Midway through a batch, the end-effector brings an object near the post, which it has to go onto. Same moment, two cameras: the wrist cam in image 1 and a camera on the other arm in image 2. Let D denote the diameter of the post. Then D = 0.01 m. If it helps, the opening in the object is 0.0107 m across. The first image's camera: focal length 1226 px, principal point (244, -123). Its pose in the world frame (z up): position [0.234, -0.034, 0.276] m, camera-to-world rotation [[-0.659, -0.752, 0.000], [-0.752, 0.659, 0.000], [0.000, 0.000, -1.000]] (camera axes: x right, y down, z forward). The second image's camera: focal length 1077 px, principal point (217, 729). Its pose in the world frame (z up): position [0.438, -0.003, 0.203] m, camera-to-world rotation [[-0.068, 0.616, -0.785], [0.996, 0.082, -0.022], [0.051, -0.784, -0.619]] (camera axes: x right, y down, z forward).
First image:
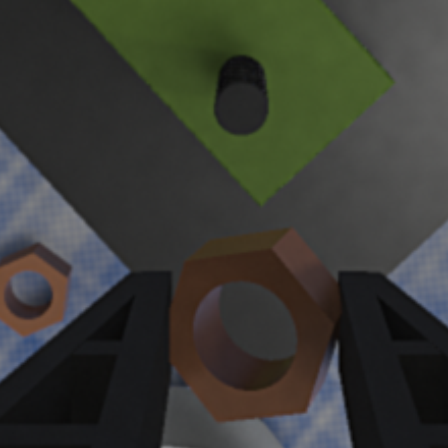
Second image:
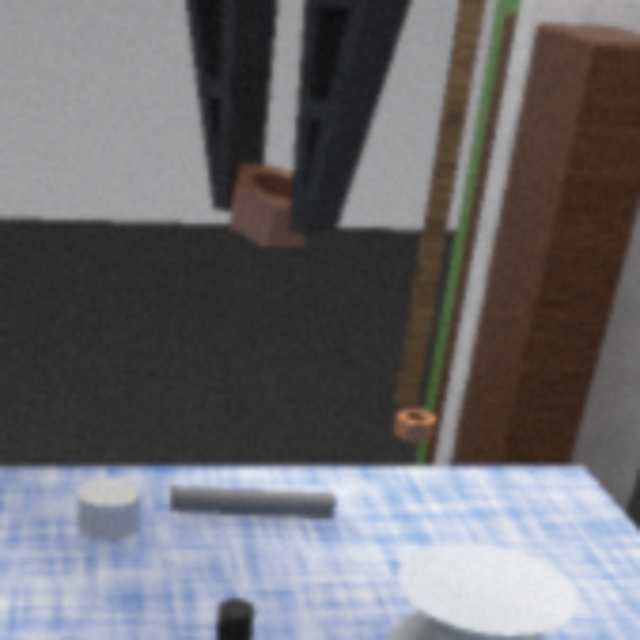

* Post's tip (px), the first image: (241, 109)
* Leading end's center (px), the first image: (267, 308)
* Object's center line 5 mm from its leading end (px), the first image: (254, 324)
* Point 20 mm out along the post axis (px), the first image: (241, 132)
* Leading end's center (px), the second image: (266, 226)
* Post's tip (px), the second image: (236, 607)
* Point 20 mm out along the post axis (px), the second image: (241, 537)
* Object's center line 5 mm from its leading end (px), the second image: (273, 202)
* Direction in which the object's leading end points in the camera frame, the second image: [-0.24, 0.61, 0.76]
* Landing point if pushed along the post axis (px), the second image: (239, 597)
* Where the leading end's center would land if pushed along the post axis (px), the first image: (257, 132)

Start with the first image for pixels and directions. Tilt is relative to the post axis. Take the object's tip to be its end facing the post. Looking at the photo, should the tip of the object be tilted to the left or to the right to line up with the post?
To the left.

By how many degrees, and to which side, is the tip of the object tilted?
16° to the right

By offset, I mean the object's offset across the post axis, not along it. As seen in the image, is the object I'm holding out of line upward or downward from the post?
downward

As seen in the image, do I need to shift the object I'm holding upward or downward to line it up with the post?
upward

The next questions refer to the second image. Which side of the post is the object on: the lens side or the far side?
the far side
